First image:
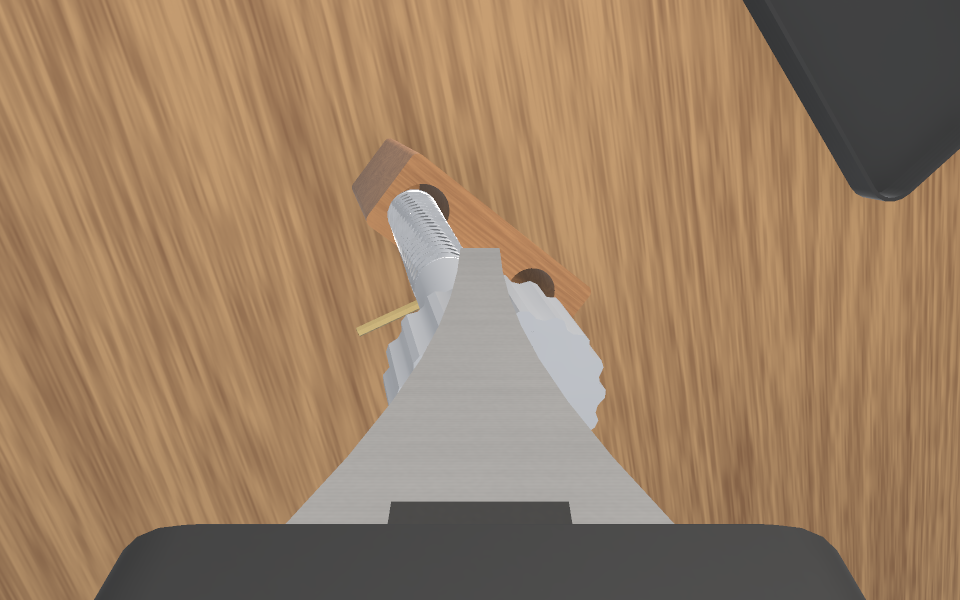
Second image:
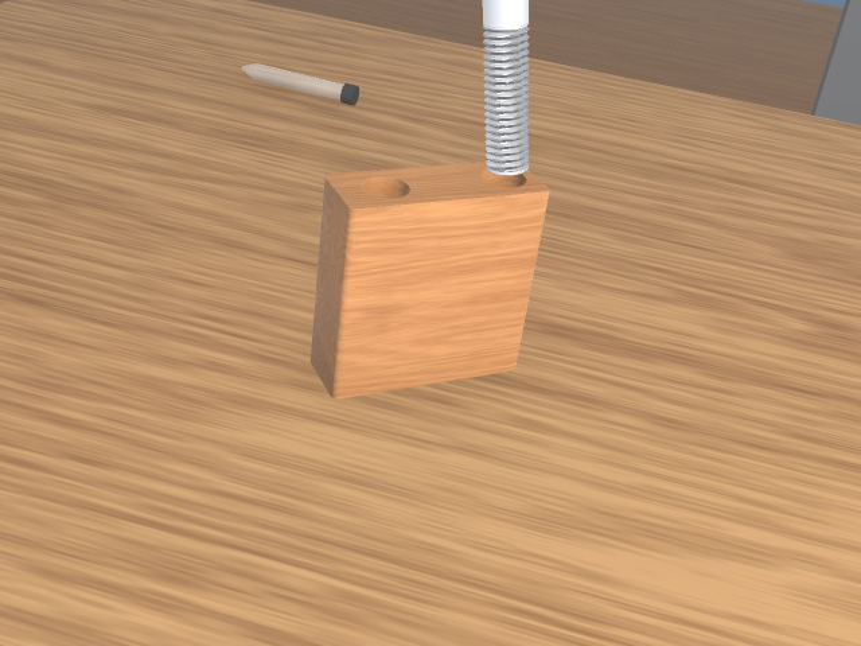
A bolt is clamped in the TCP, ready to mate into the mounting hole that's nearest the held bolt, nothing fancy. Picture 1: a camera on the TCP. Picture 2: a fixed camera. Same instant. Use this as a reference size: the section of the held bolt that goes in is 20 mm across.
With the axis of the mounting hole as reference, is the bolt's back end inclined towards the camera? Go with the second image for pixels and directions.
no

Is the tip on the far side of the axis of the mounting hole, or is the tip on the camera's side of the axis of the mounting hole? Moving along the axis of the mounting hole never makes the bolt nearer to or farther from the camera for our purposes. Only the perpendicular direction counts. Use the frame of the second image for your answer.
far side

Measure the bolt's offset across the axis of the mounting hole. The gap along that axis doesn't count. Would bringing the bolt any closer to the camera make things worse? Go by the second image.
No

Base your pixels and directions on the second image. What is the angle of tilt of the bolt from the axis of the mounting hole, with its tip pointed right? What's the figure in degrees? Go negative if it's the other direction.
10

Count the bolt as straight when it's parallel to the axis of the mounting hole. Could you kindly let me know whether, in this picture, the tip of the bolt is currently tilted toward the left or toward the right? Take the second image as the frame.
The tip is tilted toward the right.
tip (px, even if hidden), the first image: (412, 213)
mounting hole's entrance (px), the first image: (422, 211)
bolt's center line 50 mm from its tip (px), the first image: (437, 266)
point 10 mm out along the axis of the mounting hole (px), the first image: (426, 215)
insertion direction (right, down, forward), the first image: [-0.23, -0.28, 0.93]
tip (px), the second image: (507, 168)
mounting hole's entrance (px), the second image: (503, 177)
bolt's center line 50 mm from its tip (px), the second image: (506, 58)
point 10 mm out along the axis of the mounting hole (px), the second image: (506, 156)
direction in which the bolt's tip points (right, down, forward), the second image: [0.04, 0.88, 0.47]
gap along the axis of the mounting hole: 3 mm
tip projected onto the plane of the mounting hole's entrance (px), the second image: (506, 174)
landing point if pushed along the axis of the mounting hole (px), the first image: (411, 212)

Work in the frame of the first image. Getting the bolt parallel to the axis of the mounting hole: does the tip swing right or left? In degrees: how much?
right, 1°

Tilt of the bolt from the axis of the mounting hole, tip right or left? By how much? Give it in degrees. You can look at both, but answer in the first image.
left, 1°
